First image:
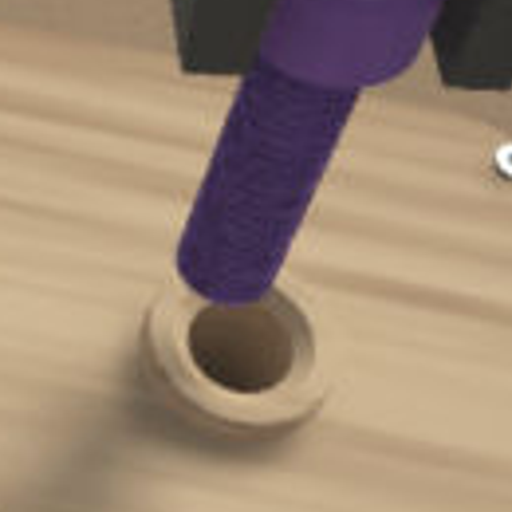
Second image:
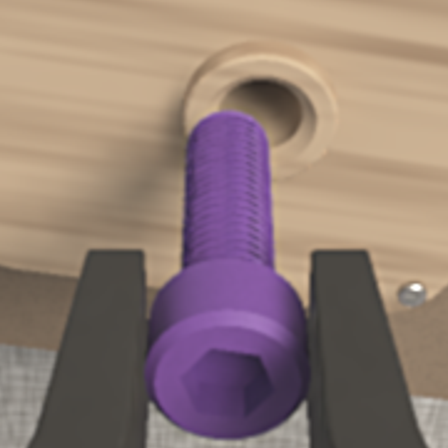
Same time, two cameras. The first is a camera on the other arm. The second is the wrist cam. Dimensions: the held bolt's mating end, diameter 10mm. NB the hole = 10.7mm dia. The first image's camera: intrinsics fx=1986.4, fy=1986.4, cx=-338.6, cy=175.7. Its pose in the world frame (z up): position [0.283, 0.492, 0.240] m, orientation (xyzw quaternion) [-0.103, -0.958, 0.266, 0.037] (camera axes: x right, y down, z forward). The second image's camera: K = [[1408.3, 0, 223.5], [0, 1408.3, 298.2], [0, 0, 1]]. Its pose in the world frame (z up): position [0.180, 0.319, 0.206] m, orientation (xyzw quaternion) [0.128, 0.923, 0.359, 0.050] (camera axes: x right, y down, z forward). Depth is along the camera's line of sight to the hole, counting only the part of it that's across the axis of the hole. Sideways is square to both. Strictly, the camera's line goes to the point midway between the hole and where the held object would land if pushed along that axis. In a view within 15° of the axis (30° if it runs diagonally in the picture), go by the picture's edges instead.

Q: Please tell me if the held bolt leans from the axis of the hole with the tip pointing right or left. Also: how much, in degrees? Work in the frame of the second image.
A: 0.1° left
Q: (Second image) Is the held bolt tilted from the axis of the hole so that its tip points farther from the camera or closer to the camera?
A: farther
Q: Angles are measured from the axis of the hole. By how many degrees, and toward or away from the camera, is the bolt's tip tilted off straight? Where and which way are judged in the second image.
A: 7.2 degrees, away from the camera.
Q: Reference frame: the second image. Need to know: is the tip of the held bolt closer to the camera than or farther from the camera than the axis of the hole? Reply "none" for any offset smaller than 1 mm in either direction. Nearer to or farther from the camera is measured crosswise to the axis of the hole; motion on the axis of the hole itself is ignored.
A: closer
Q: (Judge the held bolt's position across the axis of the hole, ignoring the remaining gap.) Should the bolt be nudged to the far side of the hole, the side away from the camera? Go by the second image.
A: Yes
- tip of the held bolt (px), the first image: (224, 267)
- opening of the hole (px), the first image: (244, 338)
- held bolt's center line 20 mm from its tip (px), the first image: (278, 136)
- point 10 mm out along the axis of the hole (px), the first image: (272, 291)
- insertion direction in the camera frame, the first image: [-0.02, 0.52, 0.86]
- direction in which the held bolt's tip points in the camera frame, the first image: [-0.02, 0.62, 0.78]
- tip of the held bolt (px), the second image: (227, 145)
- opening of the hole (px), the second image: (260, 123)
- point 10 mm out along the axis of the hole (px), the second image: (261, 172)
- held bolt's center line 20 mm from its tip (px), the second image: (227, 238)
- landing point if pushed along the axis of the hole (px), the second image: (227, 102)
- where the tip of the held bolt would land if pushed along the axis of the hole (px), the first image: (201, 308)
